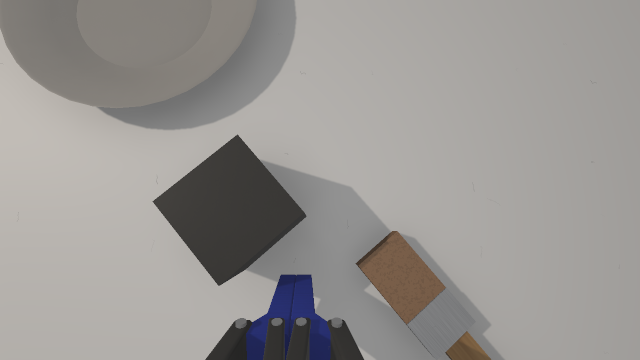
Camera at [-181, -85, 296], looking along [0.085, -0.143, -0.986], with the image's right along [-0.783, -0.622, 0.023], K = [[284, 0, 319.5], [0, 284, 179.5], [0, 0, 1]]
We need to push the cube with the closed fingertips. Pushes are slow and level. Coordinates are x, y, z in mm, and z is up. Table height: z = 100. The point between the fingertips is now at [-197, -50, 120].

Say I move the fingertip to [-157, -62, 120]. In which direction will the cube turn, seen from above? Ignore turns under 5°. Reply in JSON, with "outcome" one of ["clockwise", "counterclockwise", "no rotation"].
{"outcome": "no rotation"}

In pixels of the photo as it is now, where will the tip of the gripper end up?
[258, 232]

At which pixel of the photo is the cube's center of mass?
[241, 210]

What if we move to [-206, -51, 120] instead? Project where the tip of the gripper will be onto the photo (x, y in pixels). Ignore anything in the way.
[310, 299]
